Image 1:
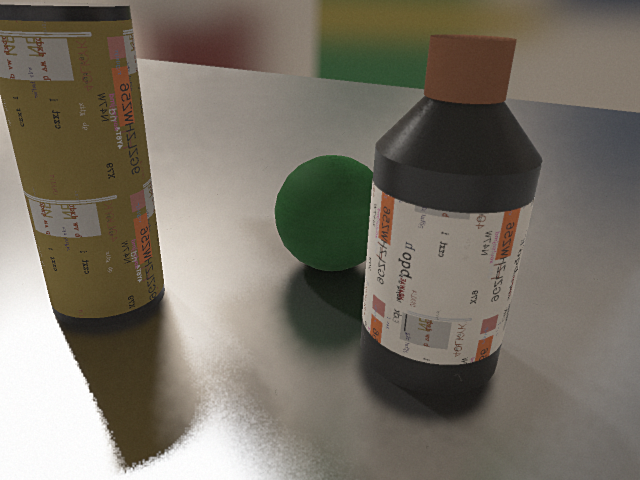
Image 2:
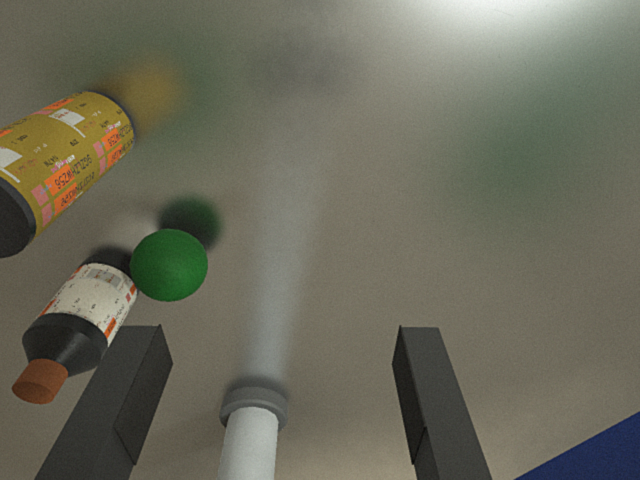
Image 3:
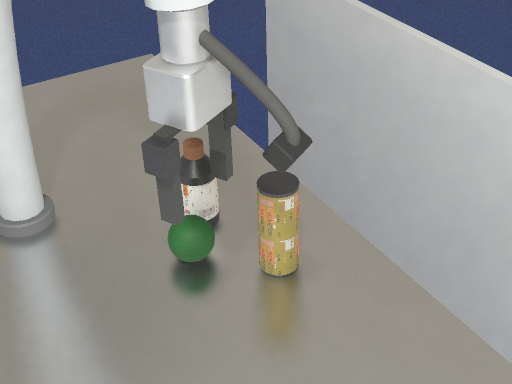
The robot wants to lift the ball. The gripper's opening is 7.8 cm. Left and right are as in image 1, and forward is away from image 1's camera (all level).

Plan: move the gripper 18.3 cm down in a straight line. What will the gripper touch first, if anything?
Nothing
